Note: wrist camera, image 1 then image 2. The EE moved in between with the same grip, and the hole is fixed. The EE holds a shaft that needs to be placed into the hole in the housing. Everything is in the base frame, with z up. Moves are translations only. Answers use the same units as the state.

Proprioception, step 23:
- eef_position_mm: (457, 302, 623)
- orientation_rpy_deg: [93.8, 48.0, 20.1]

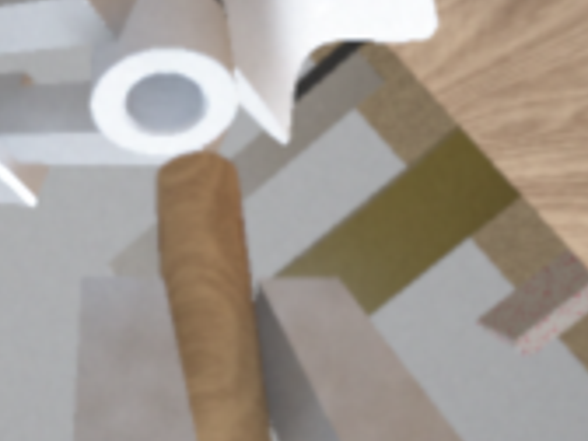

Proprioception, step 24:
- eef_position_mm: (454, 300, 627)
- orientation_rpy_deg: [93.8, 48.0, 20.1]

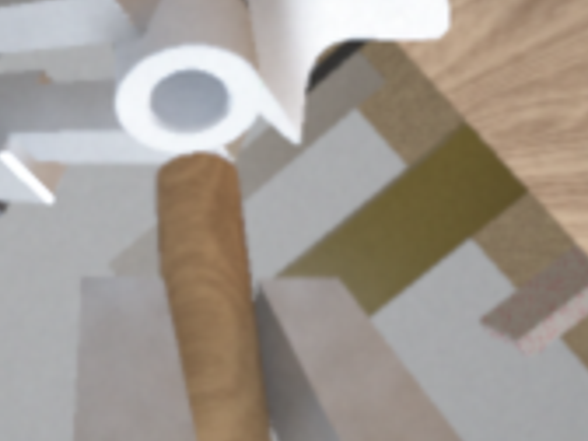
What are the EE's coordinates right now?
(454, 300, 627)

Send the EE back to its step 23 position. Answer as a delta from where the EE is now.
(3, 2, -4)

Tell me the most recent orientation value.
[93.8, 48.0, 20.1]
